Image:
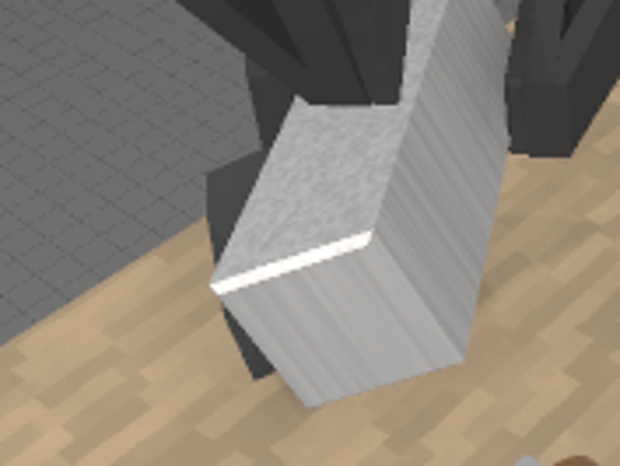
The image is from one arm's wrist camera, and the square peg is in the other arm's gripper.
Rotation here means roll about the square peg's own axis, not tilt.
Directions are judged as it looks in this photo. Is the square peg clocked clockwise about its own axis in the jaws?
no

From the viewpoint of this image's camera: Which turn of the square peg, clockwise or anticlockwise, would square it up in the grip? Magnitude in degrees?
clockwise, 24°

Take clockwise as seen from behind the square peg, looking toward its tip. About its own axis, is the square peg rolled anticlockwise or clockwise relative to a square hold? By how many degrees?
clockwise, 24°
